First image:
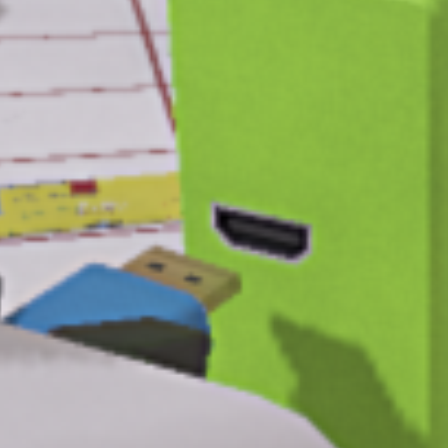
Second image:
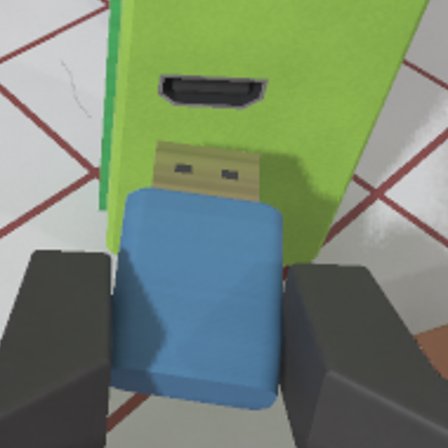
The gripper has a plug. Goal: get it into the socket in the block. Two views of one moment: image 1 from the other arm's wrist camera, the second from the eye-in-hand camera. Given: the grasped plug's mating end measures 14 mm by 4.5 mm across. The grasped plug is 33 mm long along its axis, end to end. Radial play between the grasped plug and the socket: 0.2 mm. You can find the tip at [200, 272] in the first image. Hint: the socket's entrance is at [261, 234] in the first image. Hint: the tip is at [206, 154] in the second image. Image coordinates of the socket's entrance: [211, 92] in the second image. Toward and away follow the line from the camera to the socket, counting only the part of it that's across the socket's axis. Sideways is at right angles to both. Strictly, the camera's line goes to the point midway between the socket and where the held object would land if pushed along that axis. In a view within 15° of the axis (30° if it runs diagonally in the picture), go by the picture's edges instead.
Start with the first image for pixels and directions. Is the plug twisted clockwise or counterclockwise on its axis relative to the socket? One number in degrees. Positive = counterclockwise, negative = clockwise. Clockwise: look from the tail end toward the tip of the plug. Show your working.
Across its tip, its midline runs from [197, 257] to [203, 287]
Matched to the socket, that would run from [197, 257] to [203, 287]
So it's rolled about 0°
Final answer: 0

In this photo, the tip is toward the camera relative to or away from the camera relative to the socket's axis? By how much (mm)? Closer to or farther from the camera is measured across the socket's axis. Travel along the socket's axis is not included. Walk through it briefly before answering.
The first image: tip at [200, 272], socket at [261, 234]
The second image: tip at [206, 154], socket at [211, 92]
Let g be the gap along the axis, d the offset away from the first image's camera, and s the offset downward in the first image
s ≈ 0.3 mm
In the first image it looks 9.0 mm out along the axis: 0.67 g + 0.74 d = 9.0
In the second image it looks -1.6 mm across the axis (right is positive): -0.91 d + 0.4 s = -1.6
Solving: g = 11.3 mm, d = 1.9 mm
Final answer: 1.9 mm away

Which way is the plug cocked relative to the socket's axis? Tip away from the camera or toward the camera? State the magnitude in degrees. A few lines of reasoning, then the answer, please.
If it were straight, the plug would be seen about 44° from end-on
It's seen about 54° from end-on
Its tail end leans 54 - 44 = 10° away from the camera, so its tip points toward the camera
Final answer: 10° toward
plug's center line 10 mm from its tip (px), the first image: [145, 310]
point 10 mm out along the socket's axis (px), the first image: [215, 261]
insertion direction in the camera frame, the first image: [0.40, -0.39, 0.83]
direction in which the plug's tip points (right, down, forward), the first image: [0.49, -0.49, 0.72]
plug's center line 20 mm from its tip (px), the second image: [196, 287]
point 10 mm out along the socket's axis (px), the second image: [216, 141]
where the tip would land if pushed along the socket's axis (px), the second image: [201, 98]
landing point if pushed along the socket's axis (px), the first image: [253, 241]
